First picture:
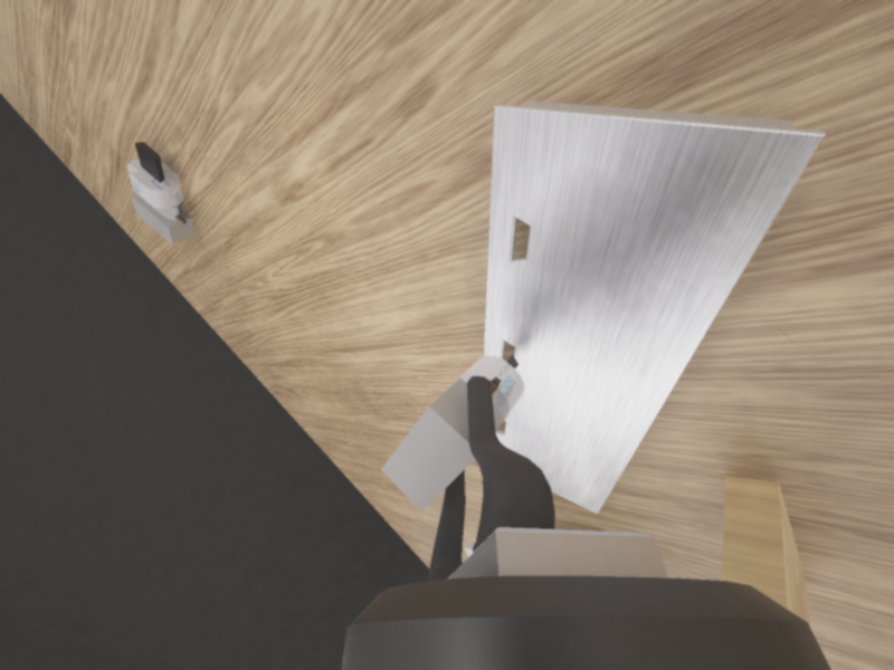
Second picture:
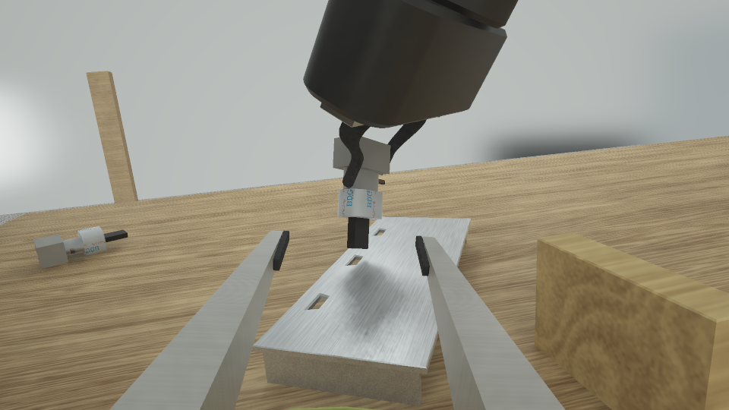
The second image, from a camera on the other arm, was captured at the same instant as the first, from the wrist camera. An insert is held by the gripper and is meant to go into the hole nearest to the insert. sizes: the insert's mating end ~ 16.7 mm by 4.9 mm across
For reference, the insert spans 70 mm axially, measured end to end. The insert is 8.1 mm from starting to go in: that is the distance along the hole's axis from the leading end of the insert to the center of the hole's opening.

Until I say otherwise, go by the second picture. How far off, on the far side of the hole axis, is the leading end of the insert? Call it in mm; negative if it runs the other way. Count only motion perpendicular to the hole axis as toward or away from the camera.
-1.0
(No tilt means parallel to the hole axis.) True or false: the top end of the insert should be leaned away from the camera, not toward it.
False
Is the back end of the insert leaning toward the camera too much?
No
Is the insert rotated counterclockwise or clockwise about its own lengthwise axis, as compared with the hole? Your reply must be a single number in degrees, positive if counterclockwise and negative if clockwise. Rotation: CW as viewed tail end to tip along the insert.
-24
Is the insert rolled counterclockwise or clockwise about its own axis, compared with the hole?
Clockwise
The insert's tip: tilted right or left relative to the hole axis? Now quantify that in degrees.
Left, 7°
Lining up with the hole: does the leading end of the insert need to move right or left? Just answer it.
Left
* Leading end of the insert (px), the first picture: (507, 369)
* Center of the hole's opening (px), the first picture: (507, 356)
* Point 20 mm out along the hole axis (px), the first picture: (489, 385)
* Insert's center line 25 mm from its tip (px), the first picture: (485, 394)
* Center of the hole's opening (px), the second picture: (354, 260)
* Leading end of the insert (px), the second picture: (358, 248)
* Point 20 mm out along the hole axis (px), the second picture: (352, 230)
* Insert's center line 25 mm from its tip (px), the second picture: (360, 210)
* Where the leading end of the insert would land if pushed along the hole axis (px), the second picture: (359, 260)
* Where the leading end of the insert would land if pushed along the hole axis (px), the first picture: (514, 358)
